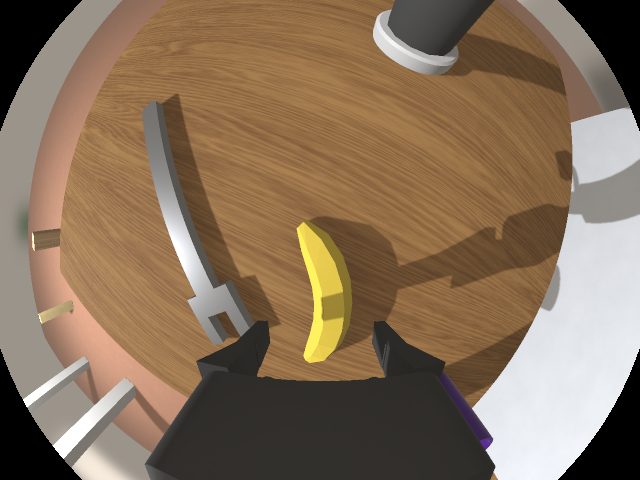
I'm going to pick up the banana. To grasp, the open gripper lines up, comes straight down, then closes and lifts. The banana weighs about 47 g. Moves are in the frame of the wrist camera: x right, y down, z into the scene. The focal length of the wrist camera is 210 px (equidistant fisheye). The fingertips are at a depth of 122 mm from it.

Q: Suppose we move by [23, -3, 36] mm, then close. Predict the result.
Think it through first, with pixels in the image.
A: Open fingertips: [308, 310] and [390, 308]
Their height above the table: 7 mm
Way in: clear.
The fingers overlap it by 18 mm from their tips.
Width at the pads: 29 mm
Once gripped, the pads press on it head-on.
Weight: about 47 g
Center of mass: [326, 303], 12 mm horizontally from the middle of where it's gripped
The pads can hold that.
Answer: It's held firmly, and lifts cleanly.

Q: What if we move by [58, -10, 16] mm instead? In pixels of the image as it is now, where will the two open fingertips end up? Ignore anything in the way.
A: [356, 309] and [439, 303]

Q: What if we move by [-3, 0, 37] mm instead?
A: [275, 312] and [357, 313]
